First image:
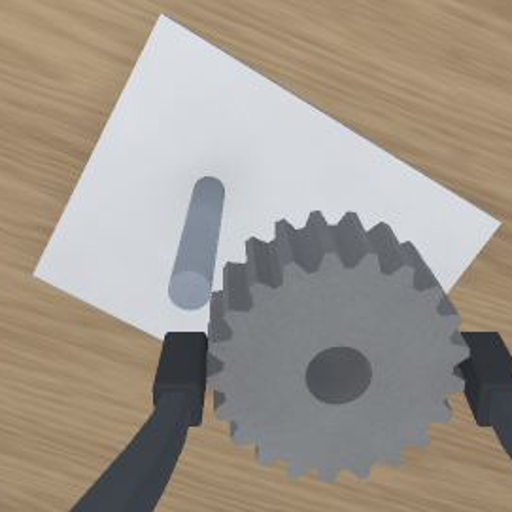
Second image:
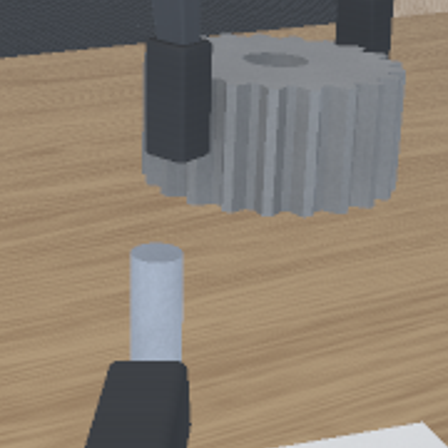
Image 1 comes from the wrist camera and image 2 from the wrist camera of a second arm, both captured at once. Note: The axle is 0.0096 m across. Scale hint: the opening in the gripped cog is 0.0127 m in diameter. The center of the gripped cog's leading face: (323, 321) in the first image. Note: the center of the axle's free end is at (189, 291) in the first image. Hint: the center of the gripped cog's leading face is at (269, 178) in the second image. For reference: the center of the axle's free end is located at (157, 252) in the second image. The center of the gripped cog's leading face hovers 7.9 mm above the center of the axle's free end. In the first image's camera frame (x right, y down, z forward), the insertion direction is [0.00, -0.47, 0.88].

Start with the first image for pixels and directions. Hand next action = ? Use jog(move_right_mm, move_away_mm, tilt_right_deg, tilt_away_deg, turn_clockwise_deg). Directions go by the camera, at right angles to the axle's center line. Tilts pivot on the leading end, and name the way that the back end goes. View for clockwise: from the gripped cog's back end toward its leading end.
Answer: jog(-29.4, -2.7, -3, 1, 0)
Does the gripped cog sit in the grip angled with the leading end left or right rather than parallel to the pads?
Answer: Left
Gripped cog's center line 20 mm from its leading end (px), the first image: (336, 367)
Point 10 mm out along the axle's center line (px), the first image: (185, 311)
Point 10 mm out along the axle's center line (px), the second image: (157, 201)
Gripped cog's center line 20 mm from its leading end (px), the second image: (275, 76)
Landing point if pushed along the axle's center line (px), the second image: (268, 215)
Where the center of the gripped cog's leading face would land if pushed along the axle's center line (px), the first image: (321, 305)
